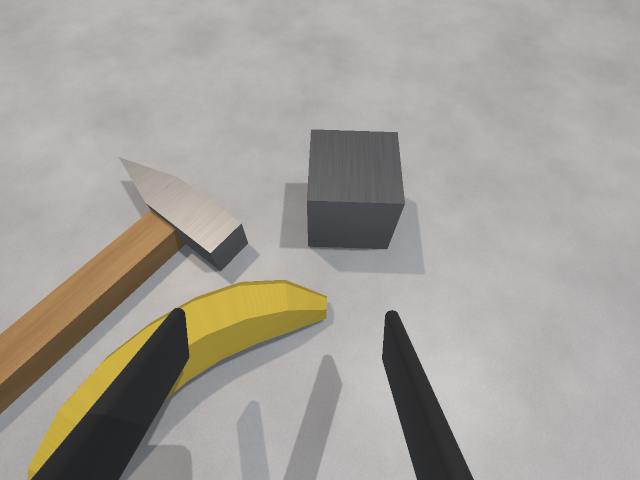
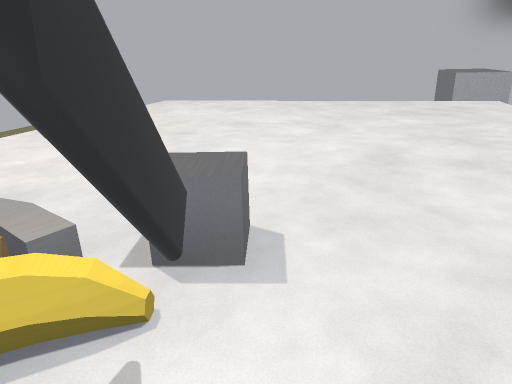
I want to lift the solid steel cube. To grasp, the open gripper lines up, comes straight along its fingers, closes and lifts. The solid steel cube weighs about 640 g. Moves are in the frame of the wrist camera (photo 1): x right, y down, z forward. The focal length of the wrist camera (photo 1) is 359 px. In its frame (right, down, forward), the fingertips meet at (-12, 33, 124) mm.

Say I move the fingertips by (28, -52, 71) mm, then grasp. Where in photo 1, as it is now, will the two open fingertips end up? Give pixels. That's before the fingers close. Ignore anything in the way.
(287, 204) and (411, 205)

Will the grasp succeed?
Yes

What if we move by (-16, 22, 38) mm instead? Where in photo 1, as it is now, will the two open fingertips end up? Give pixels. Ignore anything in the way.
(183, 360) and (332, 362)

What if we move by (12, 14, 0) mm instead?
(222, 373) and (416, 374)
